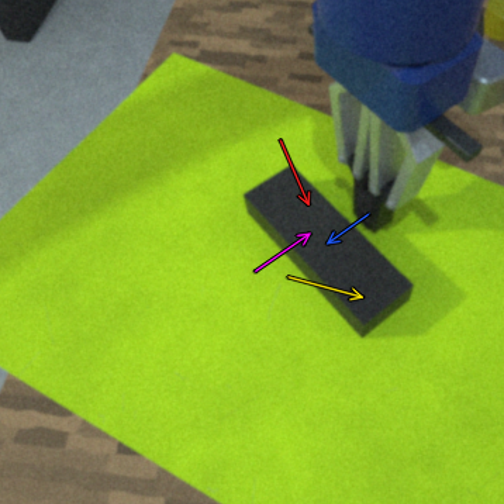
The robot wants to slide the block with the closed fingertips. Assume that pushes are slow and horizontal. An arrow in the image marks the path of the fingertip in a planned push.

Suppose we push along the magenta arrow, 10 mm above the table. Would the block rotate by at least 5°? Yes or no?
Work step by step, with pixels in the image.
The push goes from (255, 271) to (309, 233).
In the image, it goes mostly right.
The center of mass is at (324, 246).
The push's line passes above the center of mass.
Pushing right, above the center of mass, turns it clockwise.
Answer: Yes
